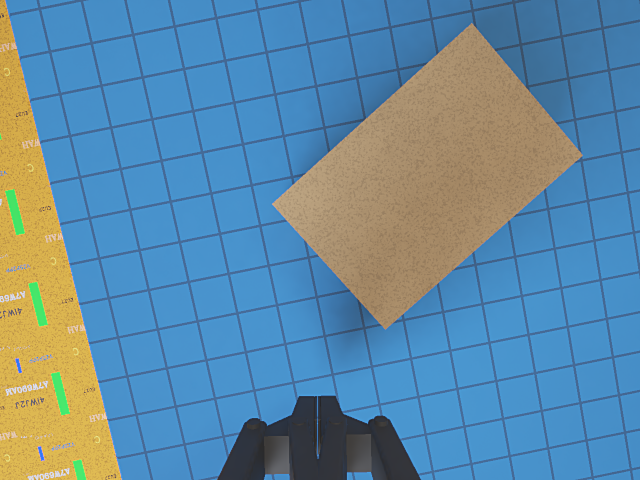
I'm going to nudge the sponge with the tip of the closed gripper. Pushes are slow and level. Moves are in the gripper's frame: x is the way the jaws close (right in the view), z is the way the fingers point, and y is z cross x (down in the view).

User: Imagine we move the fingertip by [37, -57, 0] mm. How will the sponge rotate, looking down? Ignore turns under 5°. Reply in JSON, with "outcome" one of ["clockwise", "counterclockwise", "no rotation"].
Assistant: {"outcome": "counterclockwise"}
